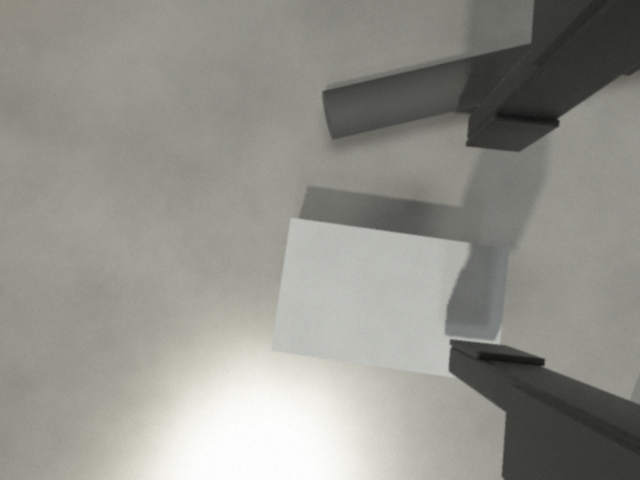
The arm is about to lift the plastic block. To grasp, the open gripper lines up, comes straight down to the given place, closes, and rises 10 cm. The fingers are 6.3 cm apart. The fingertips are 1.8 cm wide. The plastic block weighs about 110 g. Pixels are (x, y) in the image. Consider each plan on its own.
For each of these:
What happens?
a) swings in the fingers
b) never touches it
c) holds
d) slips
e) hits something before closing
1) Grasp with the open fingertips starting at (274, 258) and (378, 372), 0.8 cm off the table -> e
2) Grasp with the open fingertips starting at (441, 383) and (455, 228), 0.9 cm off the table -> c
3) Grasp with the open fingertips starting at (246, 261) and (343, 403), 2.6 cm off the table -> d
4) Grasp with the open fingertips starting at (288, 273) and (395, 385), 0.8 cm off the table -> e
